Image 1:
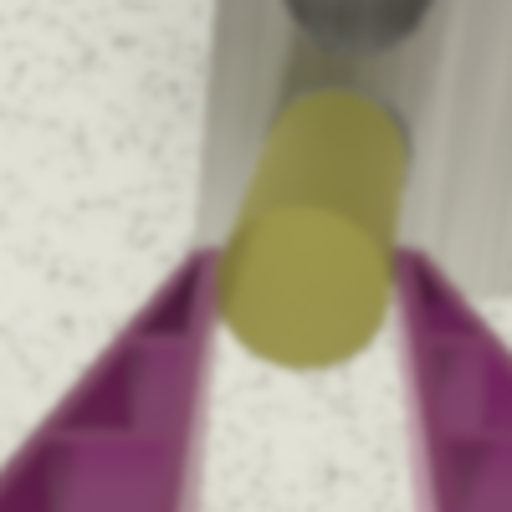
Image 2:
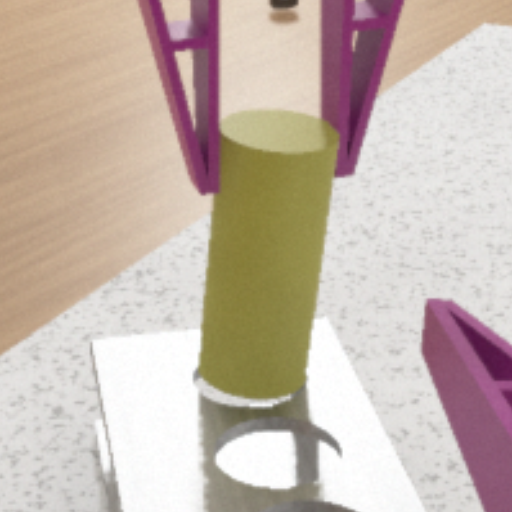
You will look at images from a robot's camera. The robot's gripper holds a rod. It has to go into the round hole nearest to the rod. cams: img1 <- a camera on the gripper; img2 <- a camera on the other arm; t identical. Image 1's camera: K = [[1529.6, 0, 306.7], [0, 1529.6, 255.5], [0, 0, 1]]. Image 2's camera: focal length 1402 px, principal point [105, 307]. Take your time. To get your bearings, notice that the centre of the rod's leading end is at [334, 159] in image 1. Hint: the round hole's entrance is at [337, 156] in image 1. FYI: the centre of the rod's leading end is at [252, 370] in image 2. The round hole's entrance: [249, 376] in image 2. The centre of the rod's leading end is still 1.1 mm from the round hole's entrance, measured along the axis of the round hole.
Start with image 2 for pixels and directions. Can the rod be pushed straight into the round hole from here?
No. Tilt the rod's back end 6° left, pivoting on its tip. Then guide it straight in.
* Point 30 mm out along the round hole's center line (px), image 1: [342, 250]
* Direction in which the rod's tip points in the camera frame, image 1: [0.10, -0.37, 0.92]
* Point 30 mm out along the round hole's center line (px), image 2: [248, 214]
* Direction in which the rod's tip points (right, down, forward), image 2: [-0.05, 0.88, 0.47]
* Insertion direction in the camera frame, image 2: [0.05, 0.89, 0.46]
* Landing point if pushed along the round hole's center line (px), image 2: [252, 376]
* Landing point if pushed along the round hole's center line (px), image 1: [334, 156]

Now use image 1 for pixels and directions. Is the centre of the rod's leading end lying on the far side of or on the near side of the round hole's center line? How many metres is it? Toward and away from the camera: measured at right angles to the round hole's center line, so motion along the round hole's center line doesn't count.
0.0000 m
